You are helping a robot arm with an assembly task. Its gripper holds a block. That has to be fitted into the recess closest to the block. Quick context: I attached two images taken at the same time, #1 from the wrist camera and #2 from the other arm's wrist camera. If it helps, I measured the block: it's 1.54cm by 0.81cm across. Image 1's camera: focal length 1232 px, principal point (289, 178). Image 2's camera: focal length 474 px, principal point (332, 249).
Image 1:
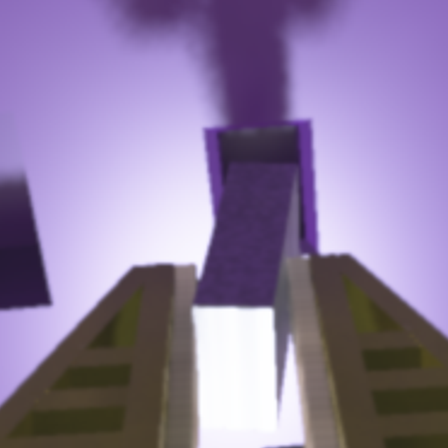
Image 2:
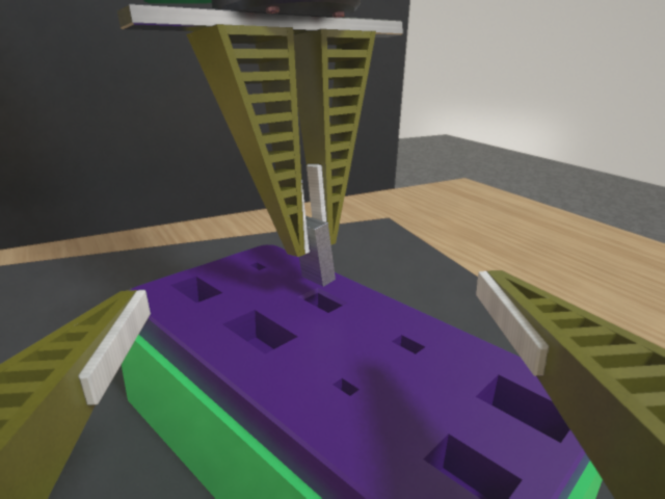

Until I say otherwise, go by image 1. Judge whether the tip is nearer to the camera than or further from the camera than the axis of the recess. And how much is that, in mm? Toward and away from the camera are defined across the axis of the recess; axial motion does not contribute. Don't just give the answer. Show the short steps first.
Image 1: tip at (265, 218), recess at (263, 193)
Image 2: tip at (318, 278), recess at (322, 299)
Let g be the gap along the axis, d the offset away from image 1's camera, and s the offset to the right in image 1
s ≈ 0.0 mm
In image 1 it looks 3.0 mm out along the axis: 0.54 g + 0.84 d = 3.0
In image 2 it looks 10.5 mm out along the axis: 0.87 g - 0.35 d + 0.36 s = 10.5
Solving: g = 10.7 mm, d = -3.3 mm
=> 3.3 mm nearer
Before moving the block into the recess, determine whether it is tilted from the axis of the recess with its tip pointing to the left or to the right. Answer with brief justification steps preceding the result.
Tip at (265, 218)
30 mm back along its center line: (235, 368)
If it were straight, that would be at (281, 379)
The difference has a component of 44.3 px to the left
At about 9.82 px/mm, that's 44.3 / 9.82 = 4.5 mm
Its back end leans asin(4.5 / 30) = 9° that way, so its tip points to the right
=> Right
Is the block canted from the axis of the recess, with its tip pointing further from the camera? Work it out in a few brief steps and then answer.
If it were straight, the block would be seen about 34° from end-on
It's seen about 31° from end-on
Its back end leans 34 - 31 = 3° nearer to the camera, so its tip points further from the camera
=> Yes
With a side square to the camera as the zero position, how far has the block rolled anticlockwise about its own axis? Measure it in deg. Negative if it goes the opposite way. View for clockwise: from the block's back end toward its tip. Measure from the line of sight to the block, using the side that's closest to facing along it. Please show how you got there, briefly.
Across its tip, its midline runs from (233, 217) to (298, 218)
Square to the camera, that would run from (233, 211) to (298, 224)
So it's rolled about 11° anticlockwise
=> 11
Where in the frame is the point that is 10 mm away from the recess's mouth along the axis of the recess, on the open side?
(267, 236)
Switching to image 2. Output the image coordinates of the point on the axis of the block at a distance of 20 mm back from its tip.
(313, 241)
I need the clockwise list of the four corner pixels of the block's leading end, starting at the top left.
(302, 277), (314, 270), (335, 279), (323, 286)
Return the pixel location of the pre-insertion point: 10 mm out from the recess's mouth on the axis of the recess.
(323, 281)
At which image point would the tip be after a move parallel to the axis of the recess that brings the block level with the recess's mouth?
(318, 297)
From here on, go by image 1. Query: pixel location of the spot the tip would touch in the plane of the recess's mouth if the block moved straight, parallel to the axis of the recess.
(261, 172)
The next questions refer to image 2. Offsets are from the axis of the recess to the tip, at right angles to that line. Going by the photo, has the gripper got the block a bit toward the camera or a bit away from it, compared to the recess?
A bit away from the camera, 2.3 mm.
